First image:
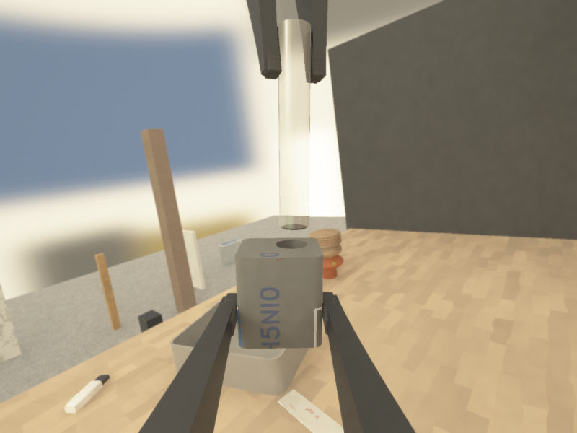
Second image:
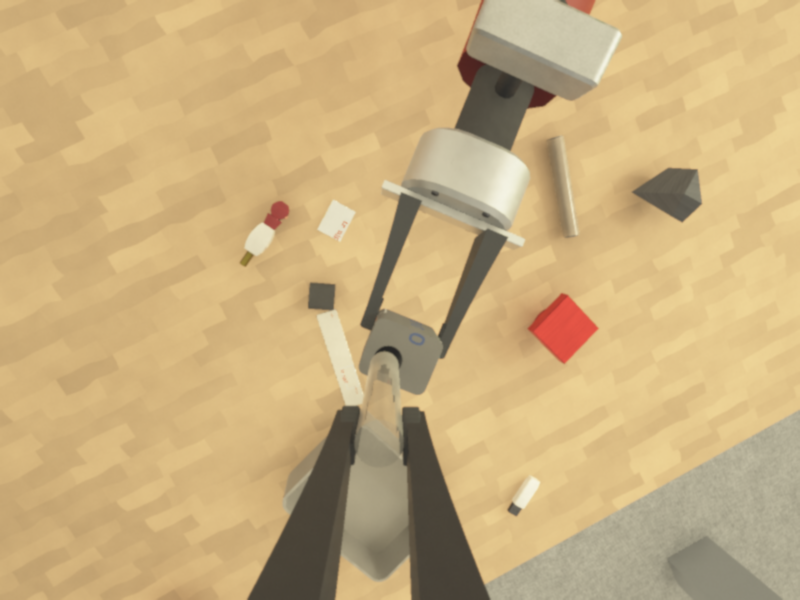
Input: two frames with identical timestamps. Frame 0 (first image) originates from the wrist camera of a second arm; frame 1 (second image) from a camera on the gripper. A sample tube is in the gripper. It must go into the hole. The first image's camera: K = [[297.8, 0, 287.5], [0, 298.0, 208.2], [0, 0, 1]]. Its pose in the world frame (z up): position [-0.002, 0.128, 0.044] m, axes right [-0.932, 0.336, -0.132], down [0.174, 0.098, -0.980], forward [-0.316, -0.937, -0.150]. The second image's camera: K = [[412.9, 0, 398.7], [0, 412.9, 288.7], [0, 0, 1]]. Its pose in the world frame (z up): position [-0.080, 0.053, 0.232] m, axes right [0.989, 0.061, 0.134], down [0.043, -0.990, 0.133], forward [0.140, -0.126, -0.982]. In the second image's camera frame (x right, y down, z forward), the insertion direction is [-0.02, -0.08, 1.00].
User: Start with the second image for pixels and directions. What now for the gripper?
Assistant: Shift the sample tube 2.0 mm to the right and 0.7 mm toward the top of the picture. Then slide it straight in.
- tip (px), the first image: (294, 227)
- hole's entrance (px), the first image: (291, 244)
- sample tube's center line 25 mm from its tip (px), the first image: (294, 180)
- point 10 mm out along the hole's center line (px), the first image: (291, 225)
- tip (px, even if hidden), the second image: (384, 365)
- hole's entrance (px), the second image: (387, 360)
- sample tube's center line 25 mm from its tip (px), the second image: (383, 378)
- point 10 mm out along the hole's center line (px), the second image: (387, 364)
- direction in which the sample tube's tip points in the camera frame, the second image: [-0.02, -0.07, 1.00]
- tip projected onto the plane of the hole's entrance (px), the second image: (384, 361)
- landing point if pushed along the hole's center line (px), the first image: (294, 243)
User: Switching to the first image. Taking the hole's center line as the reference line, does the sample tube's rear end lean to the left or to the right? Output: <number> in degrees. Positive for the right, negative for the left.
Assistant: 0.2
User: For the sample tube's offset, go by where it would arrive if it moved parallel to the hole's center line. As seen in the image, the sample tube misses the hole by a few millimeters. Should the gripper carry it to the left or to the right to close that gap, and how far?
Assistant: To the left, 1.6 mm
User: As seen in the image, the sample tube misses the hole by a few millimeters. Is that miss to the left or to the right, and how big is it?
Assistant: To the right, 1.6 mm
